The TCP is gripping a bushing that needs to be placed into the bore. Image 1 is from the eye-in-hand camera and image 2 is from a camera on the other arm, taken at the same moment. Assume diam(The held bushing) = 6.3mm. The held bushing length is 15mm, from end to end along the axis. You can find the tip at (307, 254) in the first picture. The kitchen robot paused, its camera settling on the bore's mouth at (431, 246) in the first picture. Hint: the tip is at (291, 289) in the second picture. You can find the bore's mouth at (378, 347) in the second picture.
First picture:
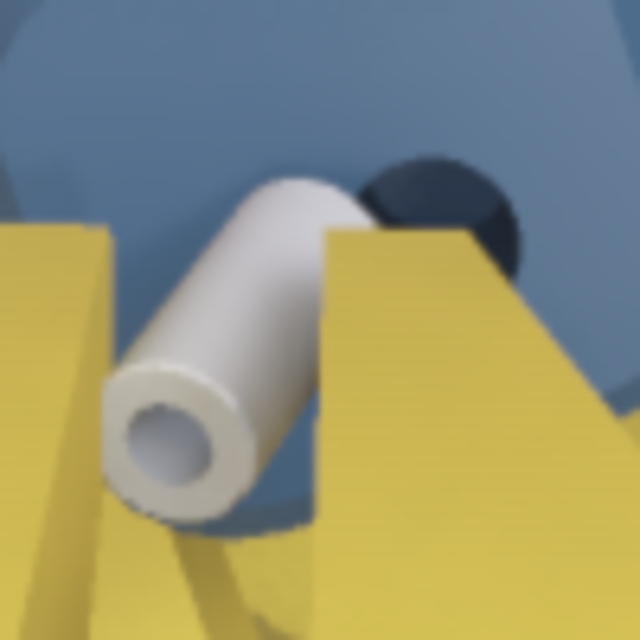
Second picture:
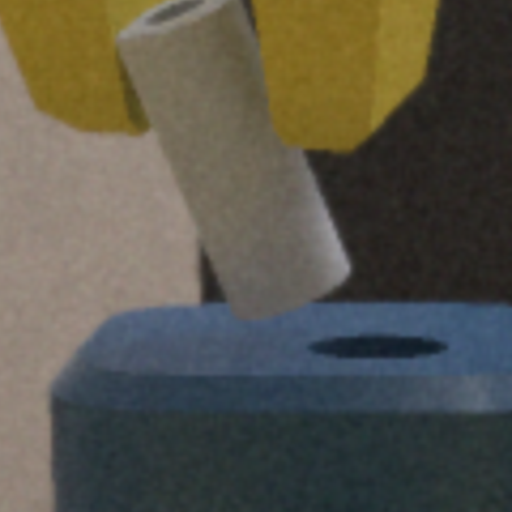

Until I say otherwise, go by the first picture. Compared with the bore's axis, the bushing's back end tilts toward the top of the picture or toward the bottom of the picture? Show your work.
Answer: Tip at (307, 254)
10 mm back along its center line: (218, 377)
If it were straight, that would be at (294, 301)
The difference has a component of 80.7 px toward the bottom of the picture
At about 27.77 px/mm, that's 80.7 / 27.77 = 2.9 mm
Its back end leans asin(2.9 / 10) = 17° that way, so its tip points toward the top of the picture
=> Down
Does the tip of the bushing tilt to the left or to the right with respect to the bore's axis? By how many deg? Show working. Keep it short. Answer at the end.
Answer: Tip at (307, 254)
10 mm back along its center line: (218, 377)
If it were straight, that would be at (294, 301)
The difference has a component of 77.4 px to the left
At about 28.18 px/mm, that's 77.4 / 28.18 = 2.7 mm
Its back end leans asin(2.7 / 10) = 16° that way, so its tip points to the right
=> Right, 16 degrees
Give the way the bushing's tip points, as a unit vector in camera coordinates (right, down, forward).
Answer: [0.27, -0.39, 0.88]
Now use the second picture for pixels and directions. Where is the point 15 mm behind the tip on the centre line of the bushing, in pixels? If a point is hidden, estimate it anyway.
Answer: (173, 11)
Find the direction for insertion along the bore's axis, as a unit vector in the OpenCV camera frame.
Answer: [0.00, 0.97, 0.23]
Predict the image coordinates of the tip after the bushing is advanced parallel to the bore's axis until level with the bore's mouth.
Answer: (291, 341)
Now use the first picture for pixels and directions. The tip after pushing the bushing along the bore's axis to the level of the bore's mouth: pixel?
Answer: (311, 243)
